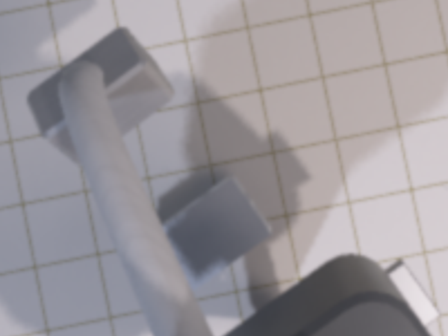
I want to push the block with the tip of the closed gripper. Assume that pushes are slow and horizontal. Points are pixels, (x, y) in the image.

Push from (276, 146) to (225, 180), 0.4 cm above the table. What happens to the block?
It slides, and turns counterclockwise by about 20° (seen from above).

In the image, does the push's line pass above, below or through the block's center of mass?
Above it

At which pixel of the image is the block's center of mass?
(211, 232)

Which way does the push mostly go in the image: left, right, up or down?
left
